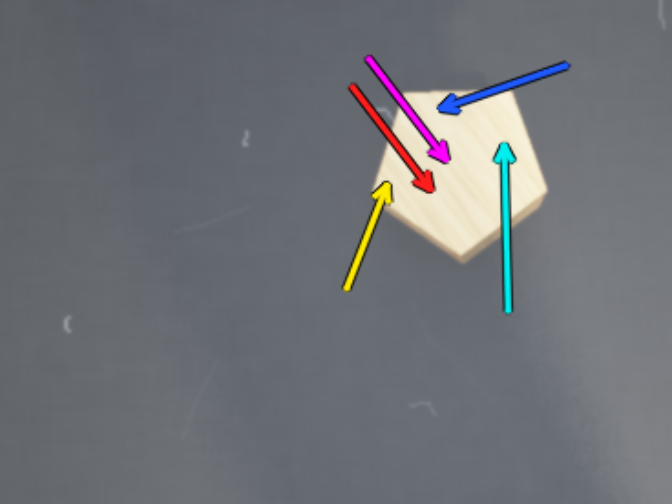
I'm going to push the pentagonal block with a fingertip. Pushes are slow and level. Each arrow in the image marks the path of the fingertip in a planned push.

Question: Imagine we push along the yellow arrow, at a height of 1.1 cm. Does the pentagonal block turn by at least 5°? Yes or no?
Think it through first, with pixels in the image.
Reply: The push goes from (346, 288) to (387, 185).
In the image, it goes mostly up.
The center of mass is at (460, 174).
The push's line passes left of the center of mass.
Pushing up, left of the center of mass, turns it clockwise.
Answer: Yes
